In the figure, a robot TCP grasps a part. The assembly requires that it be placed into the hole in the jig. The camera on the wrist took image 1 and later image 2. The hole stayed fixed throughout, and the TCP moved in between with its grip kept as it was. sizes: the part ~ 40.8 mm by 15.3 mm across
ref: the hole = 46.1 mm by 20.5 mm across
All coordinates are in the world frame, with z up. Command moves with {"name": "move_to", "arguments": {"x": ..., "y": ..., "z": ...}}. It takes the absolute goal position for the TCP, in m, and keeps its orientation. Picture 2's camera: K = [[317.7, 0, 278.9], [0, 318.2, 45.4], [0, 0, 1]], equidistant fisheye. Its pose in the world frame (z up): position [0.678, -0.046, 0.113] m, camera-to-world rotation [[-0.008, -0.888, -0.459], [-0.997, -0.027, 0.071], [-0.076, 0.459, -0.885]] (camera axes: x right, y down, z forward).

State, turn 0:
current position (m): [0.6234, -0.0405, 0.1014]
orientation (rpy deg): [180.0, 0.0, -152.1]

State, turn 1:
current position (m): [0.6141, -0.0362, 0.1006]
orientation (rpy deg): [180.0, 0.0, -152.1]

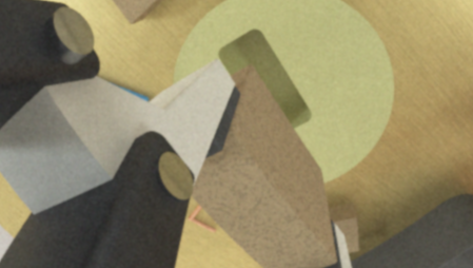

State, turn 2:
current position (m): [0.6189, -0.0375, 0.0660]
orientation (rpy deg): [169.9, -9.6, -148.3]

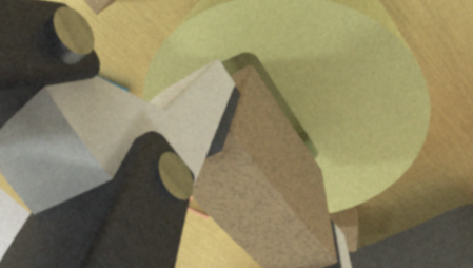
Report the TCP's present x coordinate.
0.6189 m
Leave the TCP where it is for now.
{"name": "move_to", "arguments": {"x": 0.6189, "y": -0.0375, "z": 0.0660}}
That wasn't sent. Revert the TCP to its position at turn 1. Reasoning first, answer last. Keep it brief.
Now at [0.6189, -0.0375, 0.0660]
Move by [-0.0048, 0.0013, 0.0346]
x: 0.6189 - 0.0048 = 0.6141
y: -0.0375 + 0.0013 = -0.0362
z: 0.0660 + 0.0346 = 0.1006
Answer: {"name": "move_to", "arguments": {"x": 0.6141, "y": -0.0362, "z": 0.1006}}
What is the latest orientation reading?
[169.9, -9.6, -148.3]
